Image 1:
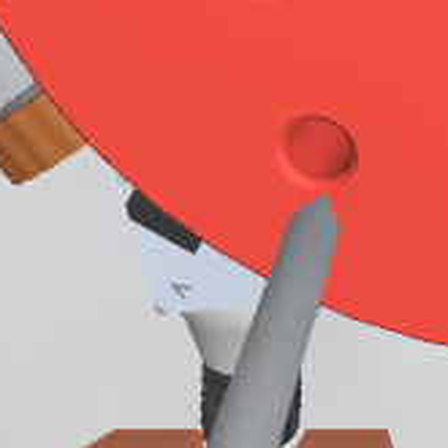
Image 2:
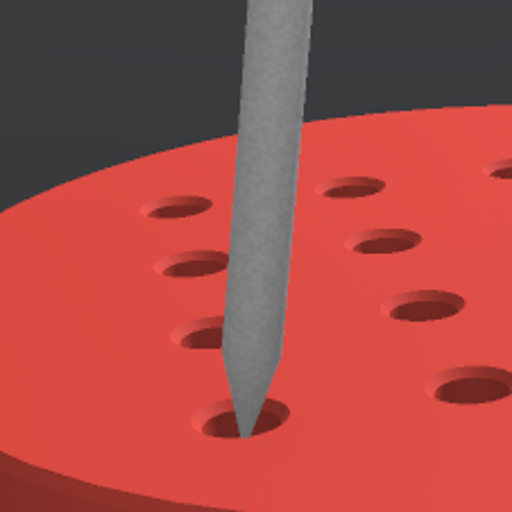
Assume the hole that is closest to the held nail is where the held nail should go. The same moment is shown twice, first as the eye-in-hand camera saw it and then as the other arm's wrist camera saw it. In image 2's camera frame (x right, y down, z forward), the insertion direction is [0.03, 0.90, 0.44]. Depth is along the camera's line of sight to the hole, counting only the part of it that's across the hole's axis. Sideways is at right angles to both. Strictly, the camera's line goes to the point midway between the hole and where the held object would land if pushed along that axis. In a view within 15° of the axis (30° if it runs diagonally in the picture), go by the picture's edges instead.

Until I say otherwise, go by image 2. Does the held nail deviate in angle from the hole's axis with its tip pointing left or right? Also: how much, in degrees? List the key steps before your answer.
Tip at (244, 437)
30 mm back along its center line: (278, 27)
If it were straight, that would be at (198, 32)
The difference has a component of 80.9 px right
At about 14.91 px/mm, that's 80.9 / 14.91 = 5.4 mm
Its back end leans asin(5.4 / 30) = 10° that way, so its tip points left
Final answer: Left, 10 degrees
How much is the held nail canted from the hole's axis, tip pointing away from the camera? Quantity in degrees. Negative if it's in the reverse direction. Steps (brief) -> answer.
If it were straight, the held nail would be seen about 65° from end-on
It's seen about 70° from end-on
Its back end leans 70 - 65 = 5° farther from the camera, so its tip points closer to the camera
Final answer: -5
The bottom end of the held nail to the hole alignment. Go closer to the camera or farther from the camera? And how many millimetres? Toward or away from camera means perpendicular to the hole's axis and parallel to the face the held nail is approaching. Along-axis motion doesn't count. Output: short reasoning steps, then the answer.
Image 2: tip at (244, 437), hole at (240, 416)
Image 1: tip at (323, 198), hole at (315, 154)
Let g be the gap along the axis, d the offset away from image 2's camera, and s the offset to the right in image 2
s ≈ 0.1 mm
In image 2 it looks -1.5 mm out along the axis: 0.91 g + 0.41 d = -1.5
In image 1 it looks 2.9 mm out along the axis: 0.54 g - 0.67 d - 0.52 s = 2.9
Solving: g = 0.2 mm, d = -4.2 mm
Final answer: Farther, 4.2 mm
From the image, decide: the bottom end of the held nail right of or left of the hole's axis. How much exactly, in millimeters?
Right, 0.1 mm
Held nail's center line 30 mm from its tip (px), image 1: (267, 371)
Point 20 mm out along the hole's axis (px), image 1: (234, 275)
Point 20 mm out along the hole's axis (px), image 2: (211, 163)
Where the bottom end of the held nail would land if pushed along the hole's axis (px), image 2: (245, 439)
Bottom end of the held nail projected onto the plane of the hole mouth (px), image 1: (324, 196)
